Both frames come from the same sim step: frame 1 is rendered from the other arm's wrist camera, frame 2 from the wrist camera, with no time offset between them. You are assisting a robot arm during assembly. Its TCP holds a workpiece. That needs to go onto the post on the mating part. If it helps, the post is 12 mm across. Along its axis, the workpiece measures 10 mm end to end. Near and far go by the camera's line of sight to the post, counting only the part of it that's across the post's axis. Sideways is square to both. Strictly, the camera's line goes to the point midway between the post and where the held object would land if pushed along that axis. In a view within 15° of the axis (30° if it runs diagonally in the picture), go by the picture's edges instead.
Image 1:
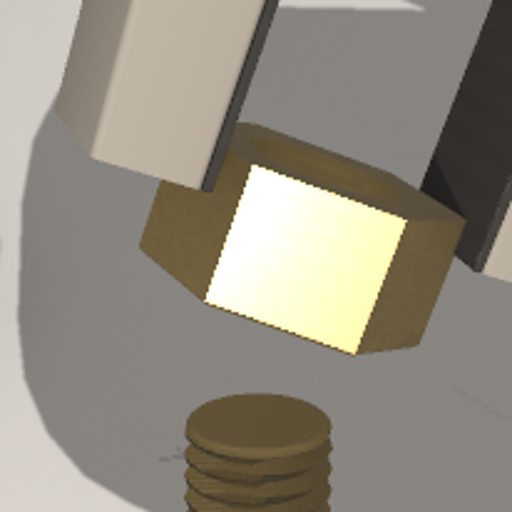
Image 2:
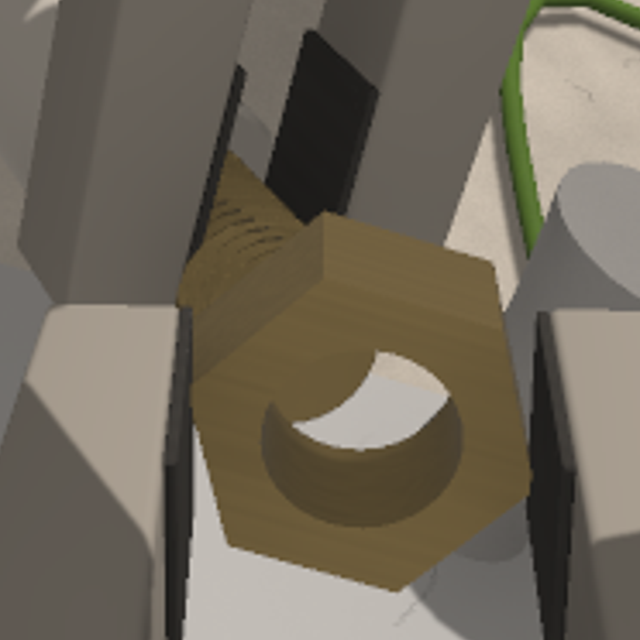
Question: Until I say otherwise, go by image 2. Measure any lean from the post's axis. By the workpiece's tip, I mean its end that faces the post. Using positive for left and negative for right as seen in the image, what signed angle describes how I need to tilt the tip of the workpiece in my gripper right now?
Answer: 17°

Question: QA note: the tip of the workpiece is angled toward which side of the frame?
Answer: Right

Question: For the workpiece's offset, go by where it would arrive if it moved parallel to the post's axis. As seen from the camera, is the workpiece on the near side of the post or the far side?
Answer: near
